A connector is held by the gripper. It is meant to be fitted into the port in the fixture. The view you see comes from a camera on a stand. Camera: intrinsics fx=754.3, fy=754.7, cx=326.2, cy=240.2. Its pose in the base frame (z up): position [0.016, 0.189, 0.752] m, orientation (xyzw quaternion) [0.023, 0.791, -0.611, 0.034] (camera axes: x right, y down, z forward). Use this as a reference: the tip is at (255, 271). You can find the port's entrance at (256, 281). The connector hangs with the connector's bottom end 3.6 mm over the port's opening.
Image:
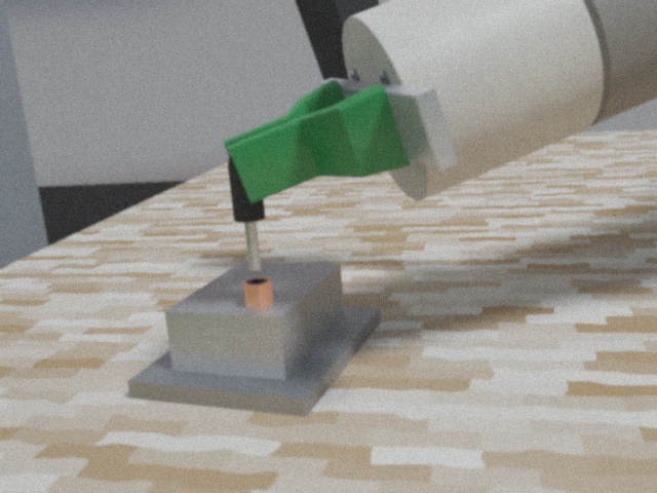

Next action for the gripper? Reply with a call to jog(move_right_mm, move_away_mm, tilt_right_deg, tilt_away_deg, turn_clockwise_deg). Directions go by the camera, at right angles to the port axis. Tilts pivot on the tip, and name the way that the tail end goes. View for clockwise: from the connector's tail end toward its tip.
jog(0.0, 0.0, 0, 0, 0)

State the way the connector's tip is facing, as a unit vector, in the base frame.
[0.00, 0.00, -1.00]

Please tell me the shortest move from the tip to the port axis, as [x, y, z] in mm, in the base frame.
[0.0, 0.0, 0.0]
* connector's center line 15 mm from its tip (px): (250, 227)
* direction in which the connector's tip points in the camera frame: [0.08, 0.96, 0.25]
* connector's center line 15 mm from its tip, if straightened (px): (250, 227)
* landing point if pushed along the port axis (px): (256, 281)
